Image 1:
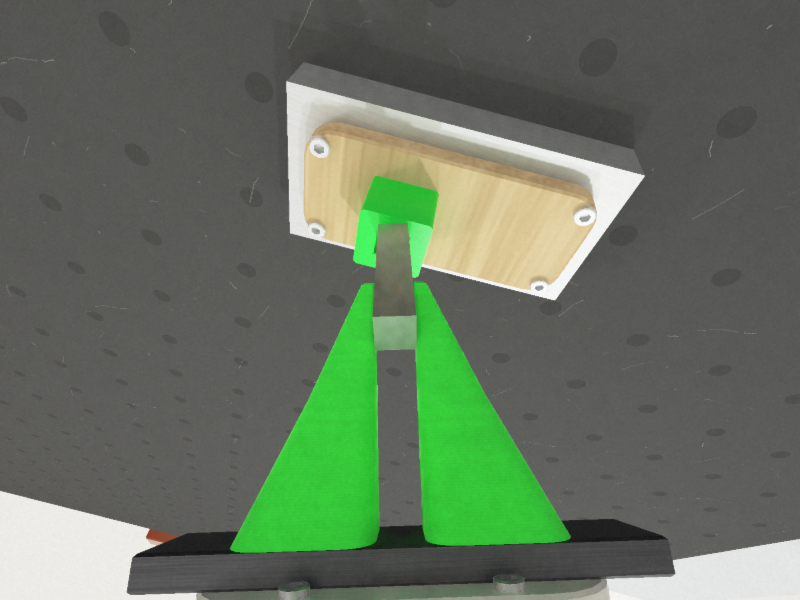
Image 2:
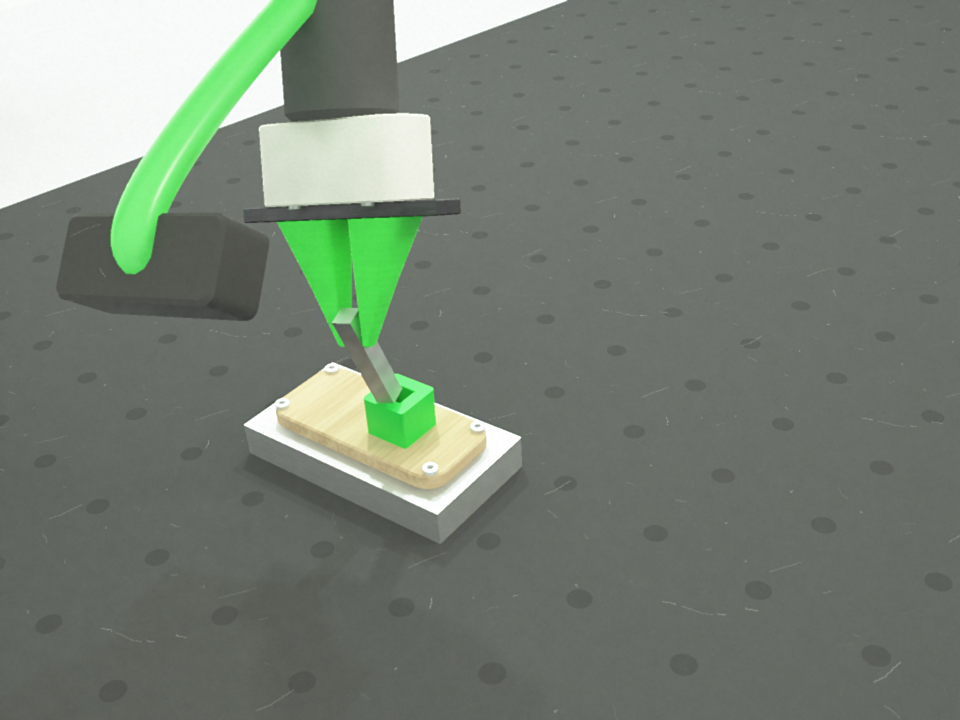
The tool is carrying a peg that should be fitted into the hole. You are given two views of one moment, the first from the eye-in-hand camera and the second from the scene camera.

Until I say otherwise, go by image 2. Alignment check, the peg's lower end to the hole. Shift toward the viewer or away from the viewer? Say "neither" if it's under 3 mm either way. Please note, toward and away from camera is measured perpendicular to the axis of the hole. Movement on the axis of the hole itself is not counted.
Away

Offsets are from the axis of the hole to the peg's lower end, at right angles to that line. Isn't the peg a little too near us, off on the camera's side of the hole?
Yes

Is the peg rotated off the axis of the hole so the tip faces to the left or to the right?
Right

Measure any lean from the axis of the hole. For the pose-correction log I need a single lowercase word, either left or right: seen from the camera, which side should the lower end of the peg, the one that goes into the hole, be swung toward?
left

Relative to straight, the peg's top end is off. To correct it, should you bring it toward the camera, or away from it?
away

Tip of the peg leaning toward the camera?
No

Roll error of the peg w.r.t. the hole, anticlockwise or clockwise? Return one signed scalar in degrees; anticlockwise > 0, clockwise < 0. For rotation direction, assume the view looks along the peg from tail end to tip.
13

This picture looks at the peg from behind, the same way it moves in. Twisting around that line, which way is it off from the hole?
Counterclockwise.
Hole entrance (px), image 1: (390, 245)
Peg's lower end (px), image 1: (393, 237)
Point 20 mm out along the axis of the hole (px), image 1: (377, 292)
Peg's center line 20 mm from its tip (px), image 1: (393, 270)
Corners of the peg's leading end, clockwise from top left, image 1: (377, 224), (407, 223), (408, 250), (379, 250)
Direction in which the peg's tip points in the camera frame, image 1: [-0.02, -0.55, 0.83]
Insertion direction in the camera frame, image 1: [0.16, -0.73, 0.66]
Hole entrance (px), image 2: (398, 393)
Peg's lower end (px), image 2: (389, 395)
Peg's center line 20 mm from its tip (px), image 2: (371, 362)
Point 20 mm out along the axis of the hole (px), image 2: (393, 353)
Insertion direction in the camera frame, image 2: [0.05, 0.83, 0.55]
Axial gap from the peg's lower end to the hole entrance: 0.20 cm
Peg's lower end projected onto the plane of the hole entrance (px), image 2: (389, 399)
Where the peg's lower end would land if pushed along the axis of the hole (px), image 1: (394, 233)

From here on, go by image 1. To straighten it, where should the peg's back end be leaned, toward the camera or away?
It should be leaned away from the camera.

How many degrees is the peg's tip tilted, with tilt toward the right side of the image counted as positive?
-7°

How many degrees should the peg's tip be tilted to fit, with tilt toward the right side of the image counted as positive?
7°
